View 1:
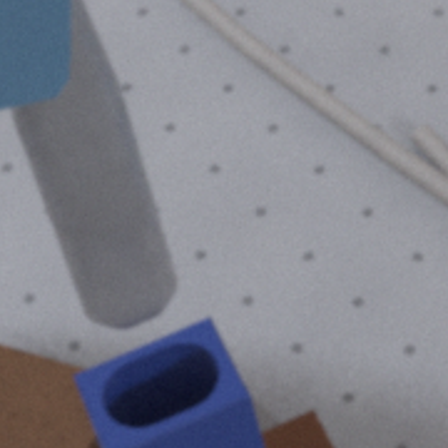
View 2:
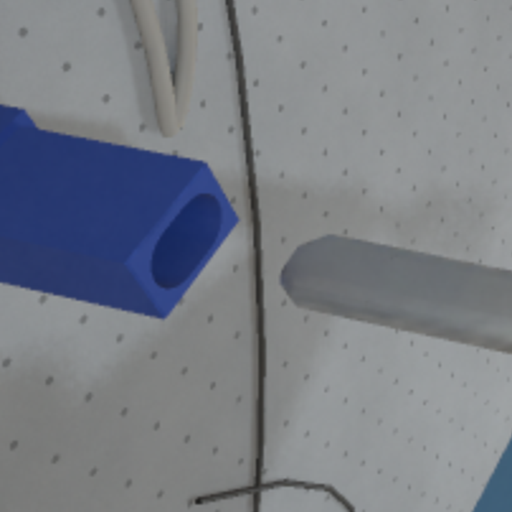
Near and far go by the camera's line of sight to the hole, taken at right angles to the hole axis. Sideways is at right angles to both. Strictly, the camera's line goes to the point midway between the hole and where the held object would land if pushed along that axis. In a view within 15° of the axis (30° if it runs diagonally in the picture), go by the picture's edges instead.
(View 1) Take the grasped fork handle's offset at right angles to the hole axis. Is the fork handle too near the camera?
Yes
